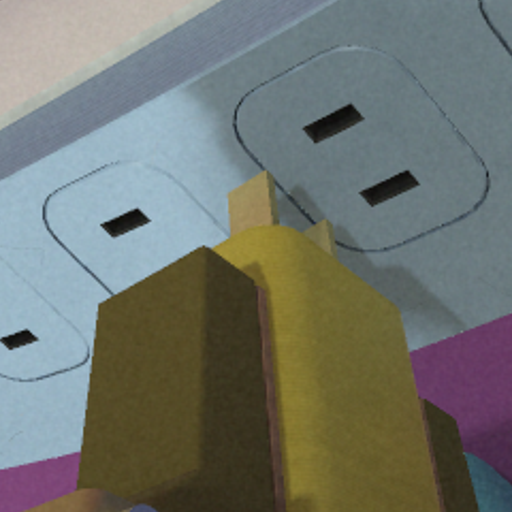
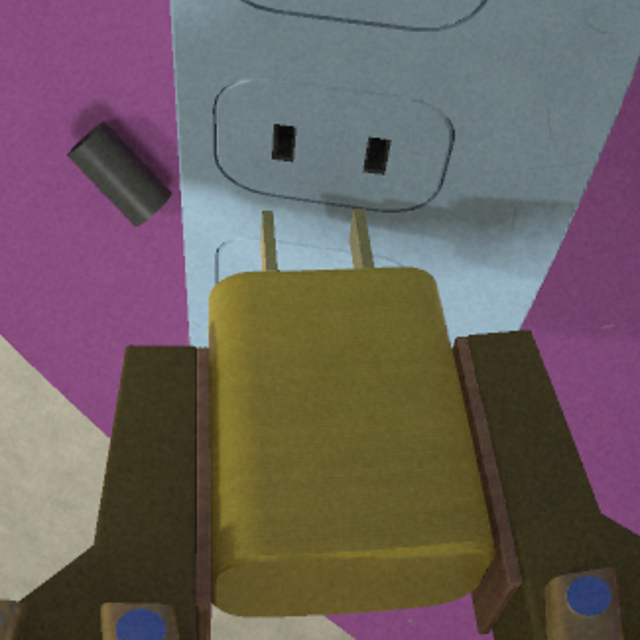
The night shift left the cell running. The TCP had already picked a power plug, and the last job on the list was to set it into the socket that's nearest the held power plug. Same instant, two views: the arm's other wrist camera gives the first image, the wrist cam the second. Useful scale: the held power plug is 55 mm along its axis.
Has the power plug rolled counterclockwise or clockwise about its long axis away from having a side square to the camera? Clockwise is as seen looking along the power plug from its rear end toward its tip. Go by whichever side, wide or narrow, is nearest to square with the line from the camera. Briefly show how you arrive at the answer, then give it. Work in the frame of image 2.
Across its tip, its midline runs from (261,224) to (361,221)
Square to the camera, that would run from (261,229) to (361,216)
So it's rolled about 9° clockwise
Answer: clockwise
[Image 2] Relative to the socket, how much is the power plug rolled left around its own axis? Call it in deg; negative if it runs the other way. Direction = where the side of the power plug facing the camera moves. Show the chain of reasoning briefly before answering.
Across its tip, its midline runs from (261,224) to (361,221)
Matched to the socket, that would run from (261,224) to (361,221)
So it's rolled about 0°
Answer: 0
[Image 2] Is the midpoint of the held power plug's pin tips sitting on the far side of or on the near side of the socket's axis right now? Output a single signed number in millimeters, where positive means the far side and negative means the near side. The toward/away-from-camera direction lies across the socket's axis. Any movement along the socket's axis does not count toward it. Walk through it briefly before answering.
Image 2: tip at (311,223), socket at (330,150)
Image 1: tip at (280,207), socket at (361,156)
Let g be the gap along the axis, d the offset away from image 2's camera, and s the offset to the right in image 2
s ≈ -0.8 mm
In image 2 it looks 10.7 mm out along the axis: 0.79 g + 0.62 d = 10.7
In image 1 it looks -9.1 mm across the axis (right is positive): -0.74 d + 0.67 s = -9.1
Solving: g = 4.5 mm, d = 11.6 mm
Answer: 11.6
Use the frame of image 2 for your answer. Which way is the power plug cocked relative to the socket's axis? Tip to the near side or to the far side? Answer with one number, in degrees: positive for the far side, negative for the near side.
11
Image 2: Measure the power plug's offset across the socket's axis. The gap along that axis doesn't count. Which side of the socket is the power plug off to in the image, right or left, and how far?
Left, 0.8 mm
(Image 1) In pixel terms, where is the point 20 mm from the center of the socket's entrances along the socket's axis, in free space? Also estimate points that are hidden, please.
(339,266)
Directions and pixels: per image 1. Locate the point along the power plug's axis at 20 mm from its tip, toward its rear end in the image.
(295,327)
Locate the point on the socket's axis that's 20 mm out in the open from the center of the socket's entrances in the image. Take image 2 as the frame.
(307,274)
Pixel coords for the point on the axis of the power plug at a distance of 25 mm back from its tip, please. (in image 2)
(328,365)
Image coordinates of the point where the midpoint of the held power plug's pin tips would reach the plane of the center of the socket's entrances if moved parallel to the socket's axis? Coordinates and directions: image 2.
(316,197)
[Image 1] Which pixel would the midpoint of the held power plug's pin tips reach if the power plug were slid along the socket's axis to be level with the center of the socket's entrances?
(287,184)
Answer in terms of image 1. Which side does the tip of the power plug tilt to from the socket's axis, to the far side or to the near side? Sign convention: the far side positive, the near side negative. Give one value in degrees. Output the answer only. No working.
-1
